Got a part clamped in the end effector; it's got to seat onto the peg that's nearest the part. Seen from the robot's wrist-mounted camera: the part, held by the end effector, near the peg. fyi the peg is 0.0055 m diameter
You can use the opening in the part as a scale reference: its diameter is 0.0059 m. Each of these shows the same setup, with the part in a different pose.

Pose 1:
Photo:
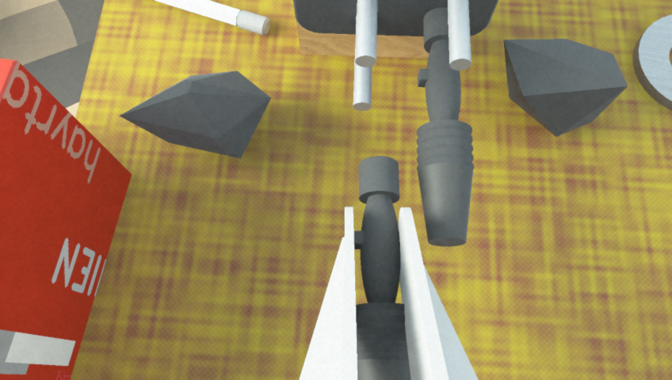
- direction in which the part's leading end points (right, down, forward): [0.01, -0.92, 0.38]
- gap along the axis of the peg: 19.9 mm

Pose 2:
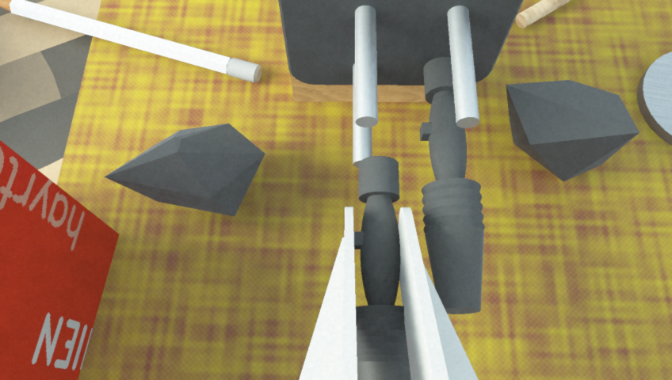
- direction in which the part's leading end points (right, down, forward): [0.01, -0.94, 0.34]
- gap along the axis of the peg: 0.3 mm

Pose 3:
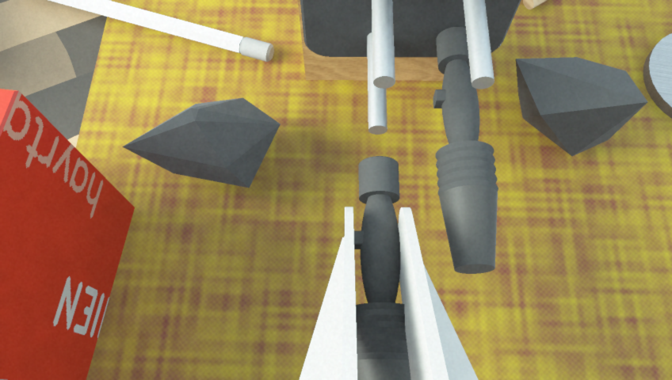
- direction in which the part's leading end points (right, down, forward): [0.01, -0.92, 0.38]
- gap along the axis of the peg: 10.9 mm
